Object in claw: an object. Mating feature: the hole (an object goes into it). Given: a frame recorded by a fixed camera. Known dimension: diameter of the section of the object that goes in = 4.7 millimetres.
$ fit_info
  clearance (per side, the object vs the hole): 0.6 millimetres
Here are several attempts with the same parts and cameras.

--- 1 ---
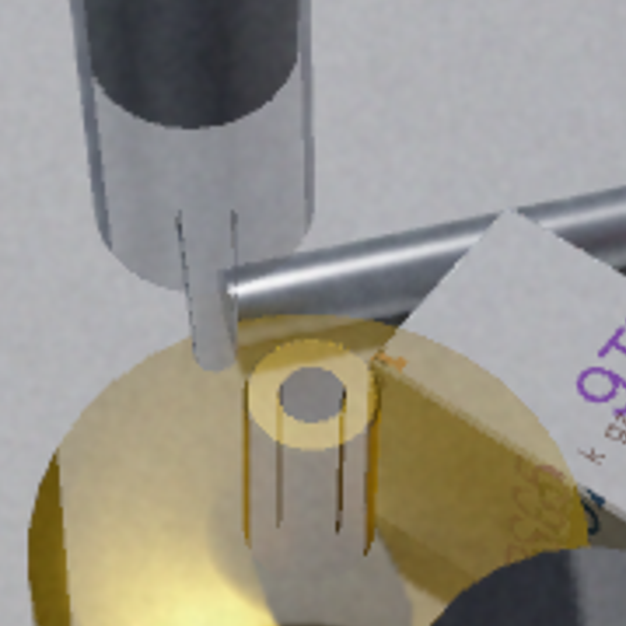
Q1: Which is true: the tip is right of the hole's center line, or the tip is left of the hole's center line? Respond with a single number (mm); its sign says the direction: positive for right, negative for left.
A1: -8.3
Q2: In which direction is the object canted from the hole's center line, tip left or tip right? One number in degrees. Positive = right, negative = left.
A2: 1.5
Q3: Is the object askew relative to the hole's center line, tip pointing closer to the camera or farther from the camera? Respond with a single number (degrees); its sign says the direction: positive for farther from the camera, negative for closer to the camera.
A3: 3.3
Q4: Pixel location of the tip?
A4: [215, 352]

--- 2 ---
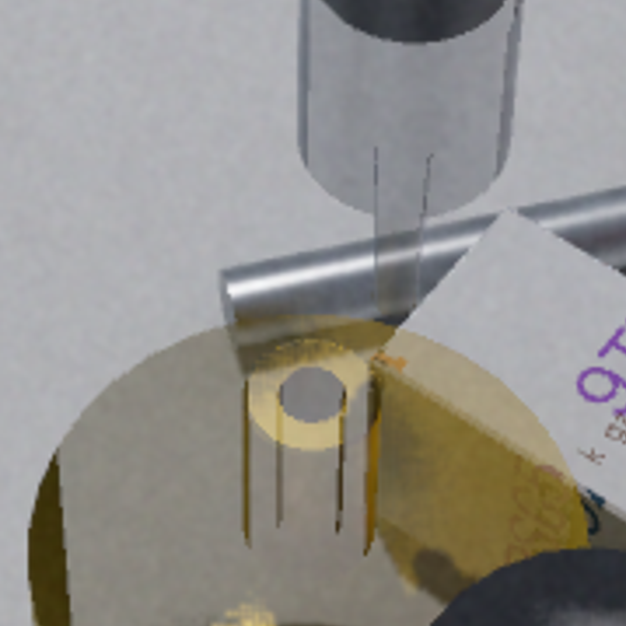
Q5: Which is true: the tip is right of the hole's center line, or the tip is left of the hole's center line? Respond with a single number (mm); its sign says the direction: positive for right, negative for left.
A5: 6.9
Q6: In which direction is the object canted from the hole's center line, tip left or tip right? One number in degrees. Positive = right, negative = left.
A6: 0.0
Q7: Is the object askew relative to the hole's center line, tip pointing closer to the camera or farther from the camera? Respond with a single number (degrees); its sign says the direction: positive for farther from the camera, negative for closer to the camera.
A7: 0.0
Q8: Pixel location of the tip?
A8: [394, 299]

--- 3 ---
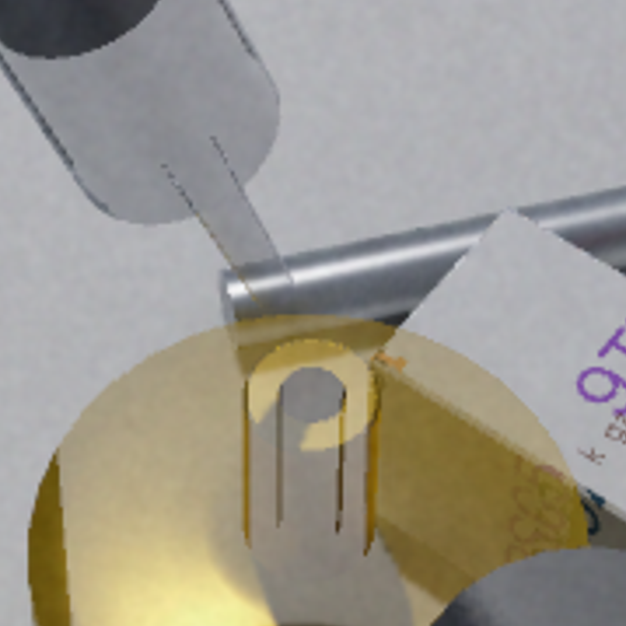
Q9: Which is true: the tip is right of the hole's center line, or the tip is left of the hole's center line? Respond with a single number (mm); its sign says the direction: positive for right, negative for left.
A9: -3.5
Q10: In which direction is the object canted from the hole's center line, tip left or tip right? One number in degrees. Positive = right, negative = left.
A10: 19.2
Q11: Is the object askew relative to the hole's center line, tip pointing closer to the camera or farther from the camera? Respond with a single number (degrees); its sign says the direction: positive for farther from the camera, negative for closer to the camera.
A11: 1.8
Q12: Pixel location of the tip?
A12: [272, 288]

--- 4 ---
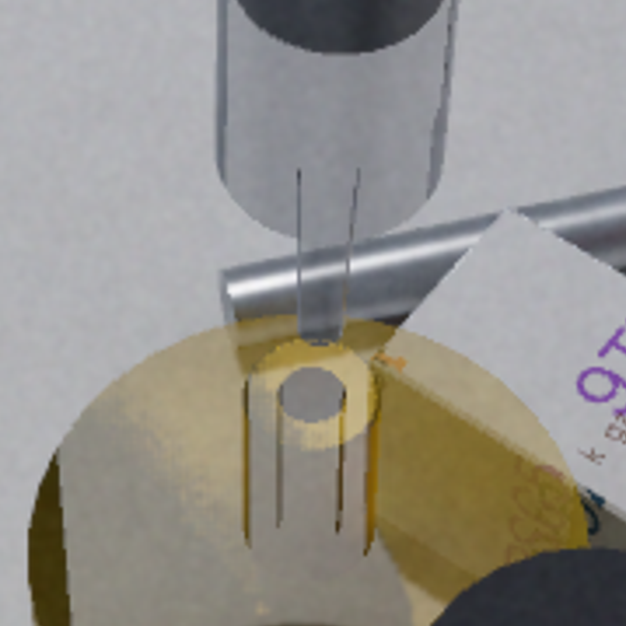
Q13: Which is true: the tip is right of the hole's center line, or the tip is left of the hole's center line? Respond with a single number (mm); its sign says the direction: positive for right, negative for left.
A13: 0.6
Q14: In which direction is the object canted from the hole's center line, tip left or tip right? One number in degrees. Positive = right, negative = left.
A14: -0.9
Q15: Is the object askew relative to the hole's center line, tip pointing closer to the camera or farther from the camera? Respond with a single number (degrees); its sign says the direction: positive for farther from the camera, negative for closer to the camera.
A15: -0.2
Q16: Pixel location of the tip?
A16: [320, 327]

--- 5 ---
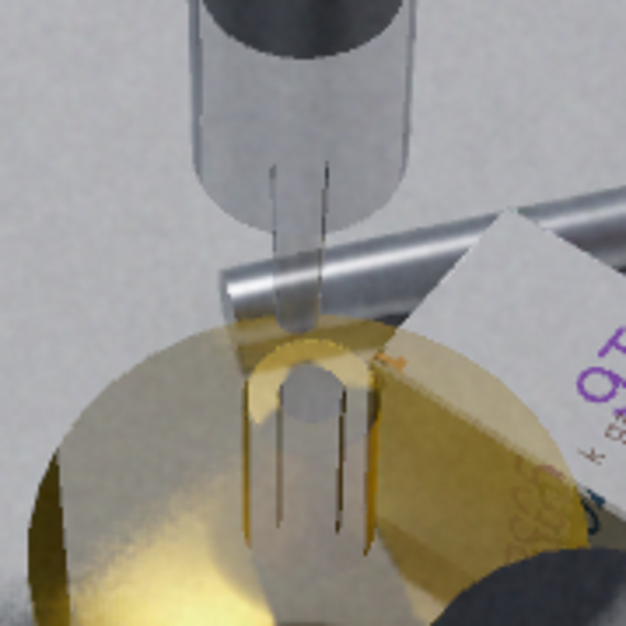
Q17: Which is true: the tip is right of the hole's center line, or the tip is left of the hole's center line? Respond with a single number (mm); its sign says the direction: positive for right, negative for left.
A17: -1.4
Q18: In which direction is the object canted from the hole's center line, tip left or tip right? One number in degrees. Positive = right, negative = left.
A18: 0.0
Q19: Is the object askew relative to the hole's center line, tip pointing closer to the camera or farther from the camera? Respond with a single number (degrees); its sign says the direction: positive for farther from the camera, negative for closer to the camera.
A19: 0.0
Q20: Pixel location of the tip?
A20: [297, 316]

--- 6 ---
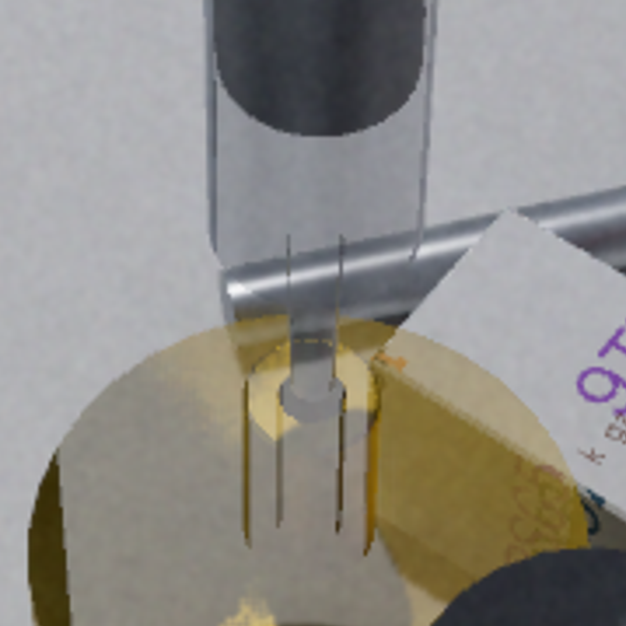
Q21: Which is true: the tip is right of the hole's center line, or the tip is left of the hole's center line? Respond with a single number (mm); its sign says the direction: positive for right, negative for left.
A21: 0.0
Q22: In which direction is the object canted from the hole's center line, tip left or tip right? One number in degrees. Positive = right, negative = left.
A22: 0.0
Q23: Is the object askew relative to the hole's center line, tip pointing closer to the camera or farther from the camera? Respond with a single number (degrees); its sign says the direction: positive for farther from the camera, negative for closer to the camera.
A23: 0.0
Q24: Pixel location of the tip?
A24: [312, 383]

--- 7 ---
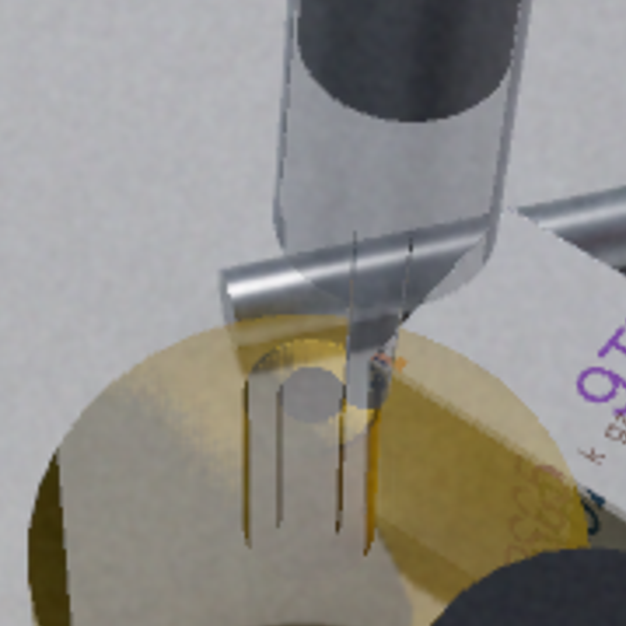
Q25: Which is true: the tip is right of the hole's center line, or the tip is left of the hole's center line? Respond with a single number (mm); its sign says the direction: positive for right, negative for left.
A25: 4.6
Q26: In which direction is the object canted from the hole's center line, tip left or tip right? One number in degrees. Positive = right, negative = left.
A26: -2.2
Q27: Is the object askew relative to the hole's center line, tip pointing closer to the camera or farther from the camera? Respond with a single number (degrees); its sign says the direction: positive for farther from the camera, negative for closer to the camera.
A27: -1.3
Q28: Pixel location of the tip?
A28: [366, 390]

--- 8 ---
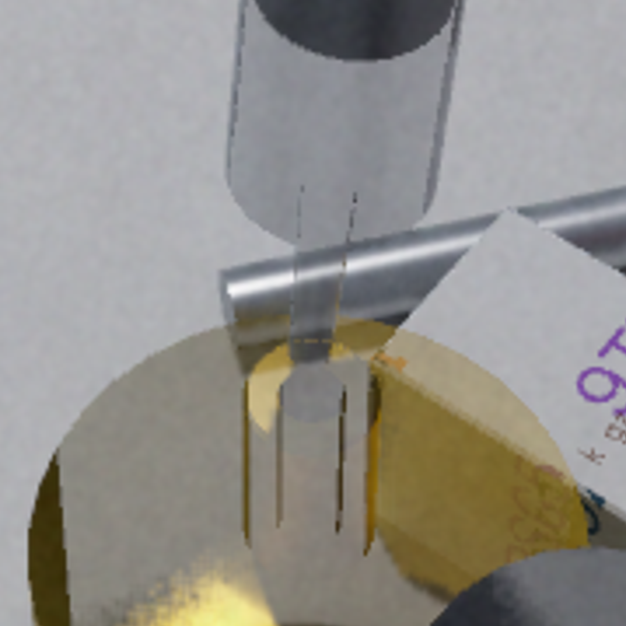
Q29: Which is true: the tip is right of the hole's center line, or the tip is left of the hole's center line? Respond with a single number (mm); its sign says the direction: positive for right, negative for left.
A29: -0.3
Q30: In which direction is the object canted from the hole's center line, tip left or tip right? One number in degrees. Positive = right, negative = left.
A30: -3.7
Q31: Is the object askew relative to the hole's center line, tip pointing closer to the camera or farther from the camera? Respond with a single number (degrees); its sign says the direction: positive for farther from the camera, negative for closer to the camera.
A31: -4.8
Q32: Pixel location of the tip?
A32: [309, 351]
